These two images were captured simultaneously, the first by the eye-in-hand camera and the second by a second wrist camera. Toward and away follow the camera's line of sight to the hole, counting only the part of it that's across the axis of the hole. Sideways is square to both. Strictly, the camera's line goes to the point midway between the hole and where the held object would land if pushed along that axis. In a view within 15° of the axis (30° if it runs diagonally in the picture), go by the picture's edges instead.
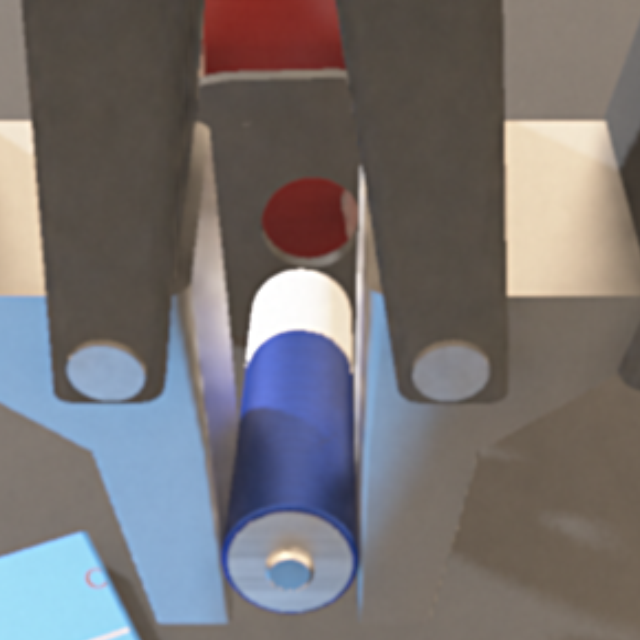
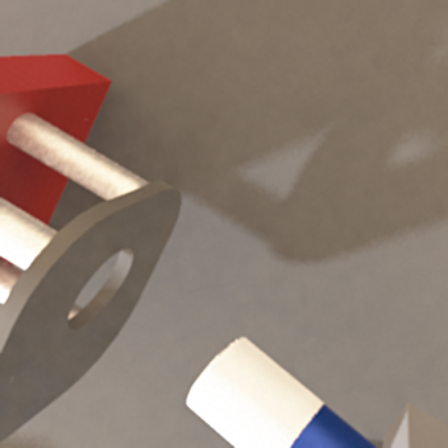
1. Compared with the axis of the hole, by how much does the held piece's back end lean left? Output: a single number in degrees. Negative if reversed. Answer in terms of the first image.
4
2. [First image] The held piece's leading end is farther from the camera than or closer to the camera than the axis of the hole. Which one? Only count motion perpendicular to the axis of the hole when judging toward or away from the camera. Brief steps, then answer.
The first image: tip at x=302, y=314, hole at x=311, y=223
The second image: tip at x=215, y=368, hole at x=101, y=288
Let g be the gap along the axis, d the offset away from the first image's camera, and s the offset to the right in the first image
s ≈ -2.3 mm
In the first image it looks 9.3 mm out along the axis: 0.48 g + 0.88 d + 0.02 s = 9.3
In the second image it looks 17.8 mm out along the axis: 0.95 g + 0.23 d - 0.2 s = 17.8
Solving: g = 18.1 mm, d = 0.8 mm
=> farther
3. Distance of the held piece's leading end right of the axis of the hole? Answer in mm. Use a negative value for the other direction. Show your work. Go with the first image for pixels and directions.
Tip at x=302, y=314, hole at x=311, y=223
Gap along the axis ≈ 18.0 mm
Pushed straight in, it lands at x=292, y=232
Its miss has a component of 19.1 px left
Scale that way ≈ 8.36 px/mm
Offset = 19.1 / 8.36 = 2.3 mm
=> -2.3
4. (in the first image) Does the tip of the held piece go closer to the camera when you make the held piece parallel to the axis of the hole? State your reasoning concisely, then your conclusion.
If it were straight, the held piece would be seen about 33° from end-on
It's seen about 25° from end-on
Its back end leans 33 - 25 = 8° closer to the camera, so its tip points farther from the camera
=> yes
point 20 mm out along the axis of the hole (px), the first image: x=323, y=315
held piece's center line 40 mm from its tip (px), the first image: x=291, y=532
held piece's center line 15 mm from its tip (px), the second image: x=303, y=443
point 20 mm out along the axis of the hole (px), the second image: x=231, y=367
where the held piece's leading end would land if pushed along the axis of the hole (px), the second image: x=100, y=299
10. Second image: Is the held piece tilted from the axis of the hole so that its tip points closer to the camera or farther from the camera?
farther
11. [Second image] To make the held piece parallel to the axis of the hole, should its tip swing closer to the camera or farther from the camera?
closer
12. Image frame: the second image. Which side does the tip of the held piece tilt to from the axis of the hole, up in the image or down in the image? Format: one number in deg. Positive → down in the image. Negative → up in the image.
-8
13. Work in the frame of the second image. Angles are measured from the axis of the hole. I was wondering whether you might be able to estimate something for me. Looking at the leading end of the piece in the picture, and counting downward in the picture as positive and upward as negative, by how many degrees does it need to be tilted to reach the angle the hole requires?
+8°
